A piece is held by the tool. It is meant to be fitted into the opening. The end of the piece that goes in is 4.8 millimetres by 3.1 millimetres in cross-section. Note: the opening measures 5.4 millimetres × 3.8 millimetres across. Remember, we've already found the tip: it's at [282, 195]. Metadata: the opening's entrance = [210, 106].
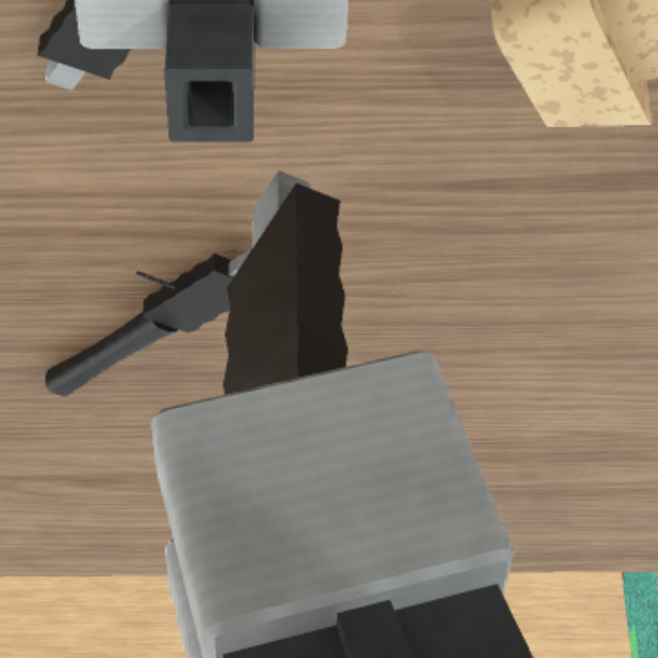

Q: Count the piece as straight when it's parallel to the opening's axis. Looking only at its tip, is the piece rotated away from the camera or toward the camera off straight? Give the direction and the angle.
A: Away from the camera, 11°

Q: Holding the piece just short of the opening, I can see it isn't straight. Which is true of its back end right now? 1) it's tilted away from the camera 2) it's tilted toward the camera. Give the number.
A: 2

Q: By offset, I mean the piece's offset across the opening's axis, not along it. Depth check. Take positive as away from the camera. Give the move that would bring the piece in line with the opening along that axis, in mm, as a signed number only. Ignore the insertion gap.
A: -10

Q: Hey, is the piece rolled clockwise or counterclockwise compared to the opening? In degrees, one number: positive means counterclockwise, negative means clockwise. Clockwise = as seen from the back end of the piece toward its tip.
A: -27

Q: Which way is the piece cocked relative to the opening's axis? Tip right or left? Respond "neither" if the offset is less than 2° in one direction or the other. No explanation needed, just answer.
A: neither

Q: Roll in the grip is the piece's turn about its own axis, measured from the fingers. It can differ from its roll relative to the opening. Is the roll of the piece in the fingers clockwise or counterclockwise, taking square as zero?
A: clockwise
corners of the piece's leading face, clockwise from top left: [278, 168], [311, 182], [285, 221], [252, 208]
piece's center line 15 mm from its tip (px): [282, 318]
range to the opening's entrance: 12.2 cm

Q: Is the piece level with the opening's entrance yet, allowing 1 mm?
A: yes
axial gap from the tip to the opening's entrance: 0.001 m
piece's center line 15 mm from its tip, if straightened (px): [283, 343]
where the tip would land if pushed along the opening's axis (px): [282, 189]
